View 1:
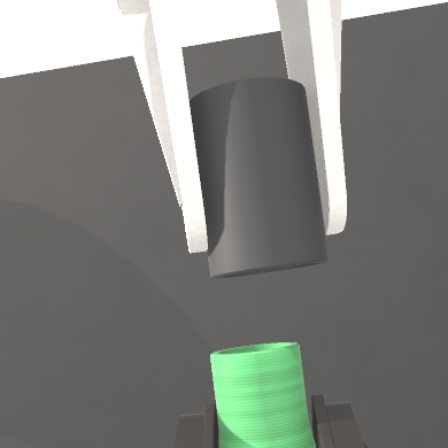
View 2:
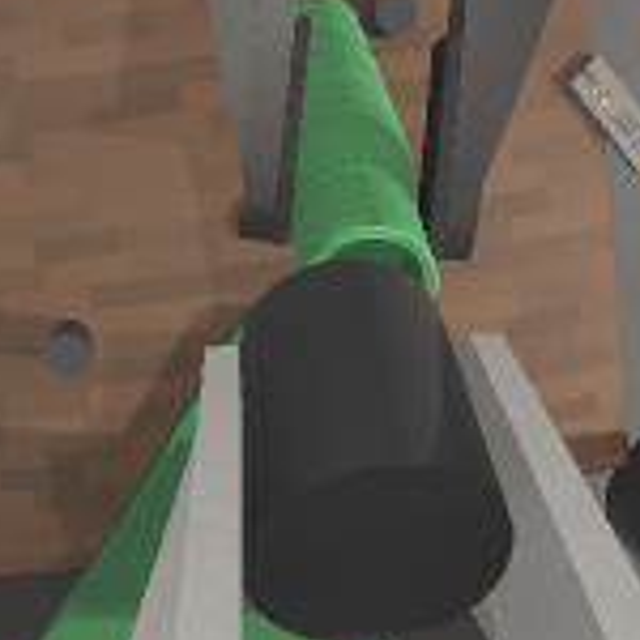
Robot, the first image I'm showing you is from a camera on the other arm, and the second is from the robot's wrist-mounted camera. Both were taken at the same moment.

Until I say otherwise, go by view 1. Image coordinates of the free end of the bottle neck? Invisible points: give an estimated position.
(254, 348)
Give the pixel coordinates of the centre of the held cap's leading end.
(270, 270)
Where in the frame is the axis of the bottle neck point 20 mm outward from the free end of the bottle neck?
(240, 233)
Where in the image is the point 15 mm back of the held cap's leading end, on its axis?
(257, 183)
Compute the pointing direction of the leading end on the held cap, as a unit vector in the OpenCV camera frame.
[0.14, 0.99, 0.02]
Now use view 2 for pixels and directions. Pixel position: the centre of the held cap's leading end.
(342, 346)
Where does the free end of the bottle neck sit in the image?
(369, 288)
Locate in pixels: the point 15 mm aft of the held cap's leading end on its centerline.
(359, 444)
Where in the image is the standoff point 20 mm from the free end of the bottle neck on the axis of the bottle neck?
(391, 399)
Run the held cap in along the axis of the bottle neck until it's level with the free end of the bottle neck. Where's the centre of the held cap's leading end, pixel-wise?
(332, 278)
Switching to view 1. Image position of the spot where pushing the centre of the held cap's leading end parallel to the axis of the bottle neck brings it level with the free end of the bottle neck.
(279, 345)
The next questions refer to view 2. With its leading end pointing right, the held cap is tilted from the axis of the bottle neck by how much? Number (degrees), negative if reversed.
-1
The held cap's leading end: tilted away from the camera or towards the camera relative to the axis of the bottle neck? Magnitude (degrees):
0°
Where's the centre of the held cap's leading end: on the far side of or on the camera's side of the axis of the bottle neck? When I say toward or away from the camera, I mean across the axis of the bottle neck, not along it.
camera's side
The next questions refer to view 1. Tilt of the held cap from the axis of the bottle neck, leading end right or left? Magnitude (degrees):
1° right
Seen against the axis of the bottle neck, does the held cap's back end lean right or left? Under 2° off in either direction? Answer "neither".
neither
